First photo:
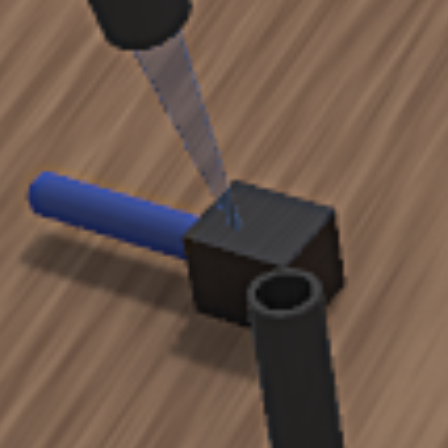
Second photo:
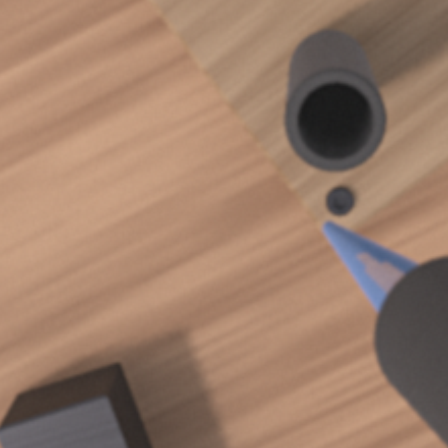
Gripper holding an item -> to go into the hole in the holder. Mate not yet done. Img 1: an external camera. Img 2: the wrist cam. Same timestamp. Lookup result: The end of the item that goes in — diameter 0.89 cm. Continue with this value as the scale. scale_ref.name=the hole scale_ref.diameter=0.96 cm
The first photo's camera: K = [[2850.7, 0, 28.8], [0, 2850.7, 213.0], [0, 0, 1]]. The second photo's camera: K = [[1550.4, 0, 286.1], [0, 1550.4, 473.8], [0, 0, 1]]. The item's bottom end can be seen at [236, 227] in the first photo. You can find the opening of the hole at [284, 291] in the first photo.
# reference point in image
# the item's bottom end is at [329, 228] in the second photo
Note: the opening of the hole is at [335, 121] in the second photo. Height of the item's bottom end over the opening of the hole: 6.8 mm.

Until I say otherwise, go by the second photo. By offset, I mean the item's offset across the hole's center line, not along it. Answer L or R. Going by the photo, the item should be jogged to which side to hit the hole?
R
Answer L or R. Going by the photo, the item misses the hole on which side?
L
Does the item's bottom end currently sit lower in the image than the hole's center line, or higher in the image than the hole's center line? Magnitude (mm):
lower, 12.0 mm
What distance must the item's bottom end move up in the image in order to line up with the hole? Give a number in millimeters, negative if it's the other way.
12.0
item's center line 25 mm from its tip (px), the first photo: [193, 126]
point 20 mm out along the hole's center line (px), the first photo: [270, 197]
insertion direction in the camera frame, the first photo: [0.17, 0.78, 0.61]
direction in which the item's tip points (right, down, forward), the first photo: [0.33, 0.66, 0.68]
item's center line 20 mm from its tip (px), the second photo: [370, 263]
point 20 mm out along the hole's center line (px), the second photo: [338, 145]
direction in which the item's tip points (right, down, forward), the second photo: [-0.20, -0.34, 0.92]
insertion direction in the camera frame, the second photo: [0.01, -0.35, 0.94]
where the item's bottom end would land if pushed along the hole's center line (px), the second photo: [328, 217]
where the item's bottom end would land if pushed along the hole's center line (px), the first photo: [241, 258]
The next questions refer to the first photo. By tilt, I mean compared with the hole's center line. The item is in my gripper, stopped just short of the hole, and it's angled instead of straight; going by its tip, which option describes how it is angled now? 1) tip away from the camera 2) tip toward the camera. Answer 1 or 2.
1
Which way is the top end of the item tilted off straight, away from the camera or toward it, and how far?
Toward the camera, 7 degrees
